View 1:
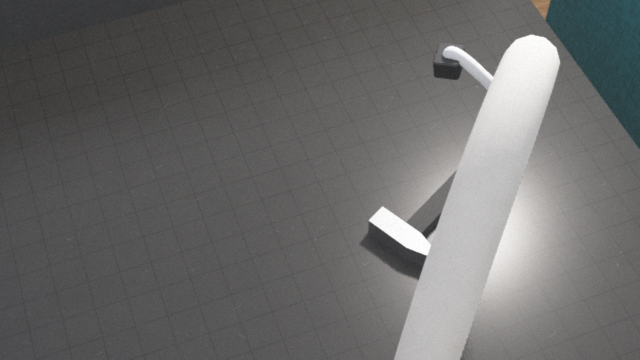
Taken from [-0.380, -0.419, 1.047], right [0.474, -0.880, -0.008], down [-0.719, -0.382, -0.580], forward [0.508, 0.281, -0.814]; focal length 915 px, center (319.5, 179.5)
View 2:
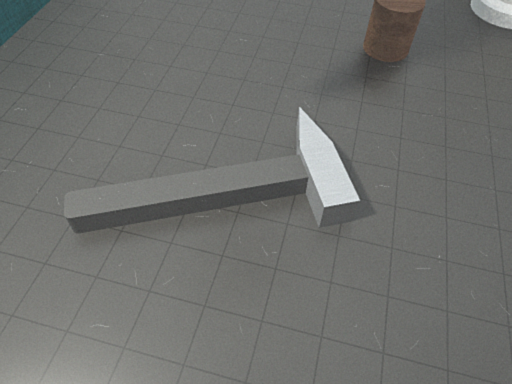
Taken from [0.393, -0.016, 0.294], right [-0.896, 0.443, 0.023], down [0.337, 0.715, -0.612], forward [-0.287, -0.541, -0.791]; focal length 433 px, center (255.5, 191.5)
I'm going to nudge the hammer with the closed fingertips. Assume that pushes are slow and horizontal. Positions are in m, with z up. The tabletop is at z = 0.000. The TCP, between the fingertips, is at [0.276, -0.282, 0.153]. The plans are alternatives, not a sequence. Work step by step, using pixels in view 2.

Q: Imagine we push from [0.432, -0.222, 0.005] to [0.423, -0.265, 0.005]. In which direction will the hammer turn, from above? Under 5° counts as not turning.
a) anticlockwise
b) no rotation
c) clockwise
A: Center of mass: [307, 173]
Path: [79, 248] to [80, 202]
Looking along the push, its line passes 0.189 m left of the center of mass.
Pushing on the left turns it clockwise.
Answer: c

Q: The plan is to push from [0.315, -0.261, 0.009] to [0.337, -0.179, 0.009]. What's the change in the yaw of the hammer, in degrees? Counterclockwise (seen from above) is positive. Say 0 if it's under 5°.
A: Center of mass: [307, 173]
Path: [203, 161] to [218, 243]
Looking along the push, its line passes 0.085 m right of the center of mass.
Pushing on the right turns it counterclockwise.
Answer: 37

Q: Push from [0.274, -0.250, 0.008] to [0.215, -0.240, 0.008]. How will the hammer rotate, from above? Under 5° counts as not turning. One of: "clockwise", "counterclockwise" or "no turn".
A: Center of mass: [307, 173]
Path: [252, 156] to [314, 143]
Looking along the push, its line passes 0.037 m left of the center of mass.
Pushing on the left turns it clockwise.
Answer: clockwise
